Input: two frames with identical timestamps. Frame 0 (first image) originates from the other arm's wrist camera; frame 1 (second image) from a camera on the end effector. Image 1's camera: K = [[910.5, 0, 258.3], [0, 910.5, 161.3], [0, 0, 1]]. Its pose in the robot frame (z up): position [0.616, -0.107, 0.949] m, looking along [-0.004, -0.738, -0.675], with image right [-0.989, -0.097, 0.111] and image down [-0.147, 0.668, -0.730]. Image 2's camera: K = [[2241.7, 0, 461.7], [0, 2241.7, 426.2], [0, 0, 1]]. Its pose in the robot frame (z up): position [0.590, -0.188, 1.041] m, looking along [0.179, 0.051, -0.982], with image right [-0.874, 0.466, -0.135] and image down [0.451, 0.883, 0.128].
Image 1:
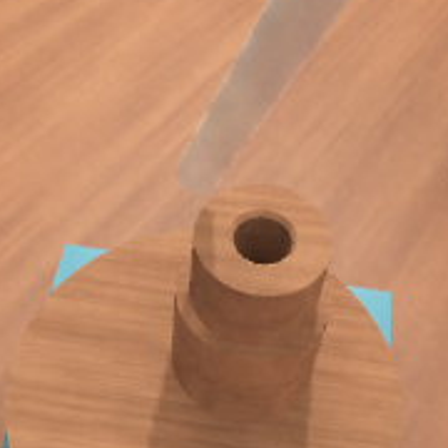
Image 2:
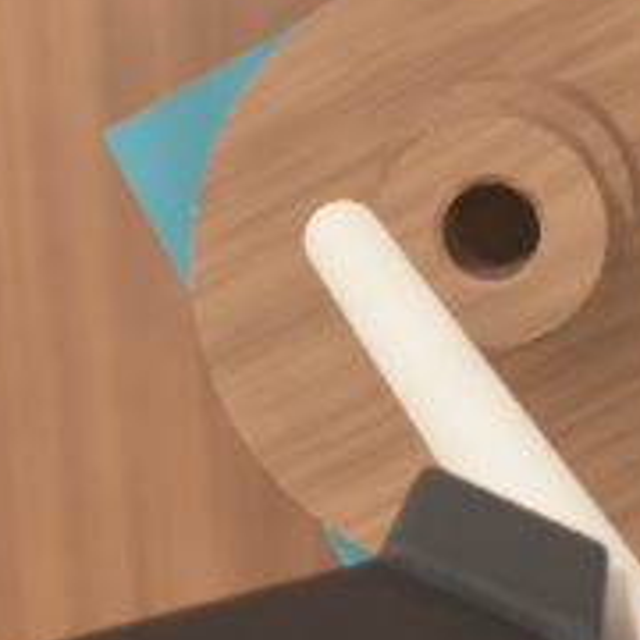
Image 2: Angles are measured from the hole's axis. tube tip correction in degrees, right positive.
20
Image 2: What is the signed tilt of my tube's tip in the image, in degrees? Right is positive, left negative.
-20°
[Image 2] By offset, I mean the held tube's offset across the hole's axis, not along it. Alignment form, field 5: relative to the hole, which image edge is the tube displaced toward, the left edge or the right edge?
Left edge
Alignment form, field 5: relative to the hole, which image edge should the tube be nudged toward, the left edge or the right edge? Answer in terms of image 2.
Right edge
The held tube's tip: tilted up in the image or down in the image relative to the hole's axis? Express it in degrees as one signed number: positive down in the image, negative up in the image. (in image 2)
-10
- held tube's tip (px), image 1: x=197, y=174
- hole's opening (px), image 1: x=263, y=237
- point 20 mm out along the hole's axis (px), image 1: x=280, y=136
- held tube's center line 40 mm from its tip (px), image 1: x=285, y=35
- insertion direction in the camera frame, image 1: [-0.10, 0.67, 0.74]
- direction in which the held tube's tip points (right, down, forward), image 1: [-0.27, 0.35, 0.90]
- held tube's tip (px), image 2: x=342, y=238
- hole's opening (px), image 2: x=490, y=232
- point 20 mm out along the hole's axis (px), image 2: x=468, y=266
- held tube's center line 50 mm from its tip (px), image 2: x=514, y=484
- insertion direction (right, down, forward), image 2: [0.09, -0.21, 0.97]
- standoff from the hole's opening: 4.7 mm
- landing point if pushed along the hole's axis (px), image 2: x=351, y=231
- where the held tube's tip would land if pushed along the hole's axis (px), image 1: x=196, y=195
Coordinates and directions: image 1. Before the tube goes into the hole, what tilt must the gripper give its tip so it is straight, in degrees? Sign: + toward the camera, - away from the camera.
+20°
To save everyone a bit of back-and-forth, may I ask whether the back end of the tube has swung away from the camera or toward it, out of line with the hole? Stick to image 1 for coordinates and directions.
Toward
